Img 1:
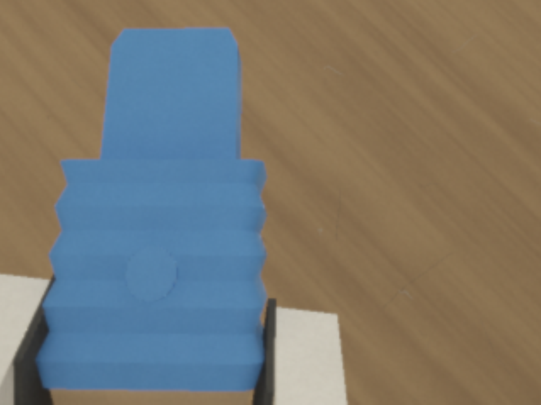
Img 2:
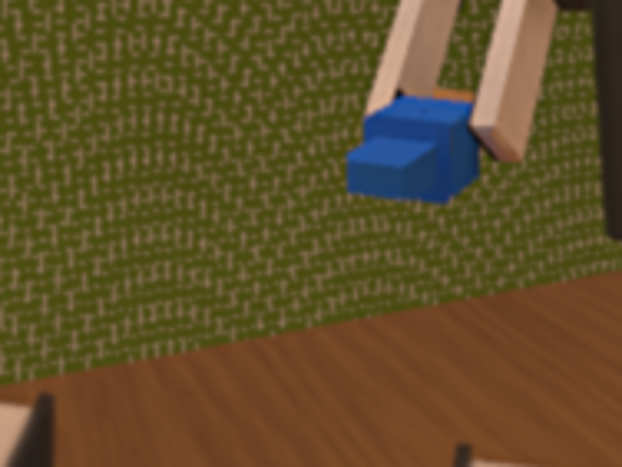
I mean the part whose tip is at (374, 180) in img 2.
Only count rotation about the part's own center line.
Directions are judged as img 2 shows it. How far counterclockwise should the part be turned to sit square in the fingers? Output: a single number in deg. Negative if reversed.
5
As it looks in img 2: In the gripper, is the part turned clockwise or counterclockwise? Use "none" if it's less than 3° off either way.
clockwise
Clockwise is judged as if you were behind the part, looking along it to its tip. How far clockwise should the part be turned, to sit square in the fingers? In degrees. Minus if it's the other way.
5
